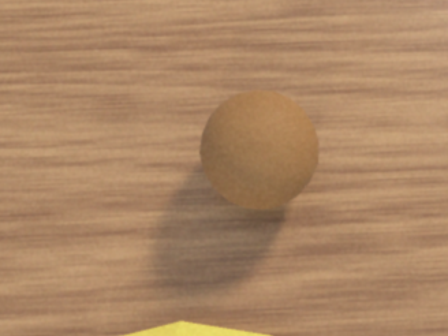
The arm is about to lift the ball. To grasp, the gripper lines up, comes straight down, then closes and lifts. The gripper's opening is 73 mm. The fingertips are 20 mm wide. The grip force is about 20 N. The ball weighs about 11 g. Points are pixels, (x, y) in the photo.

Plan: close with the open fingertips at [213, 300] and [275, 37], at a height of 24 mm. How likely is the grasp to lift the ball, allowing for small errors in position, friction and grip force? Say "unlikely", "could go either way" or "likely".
could go either way
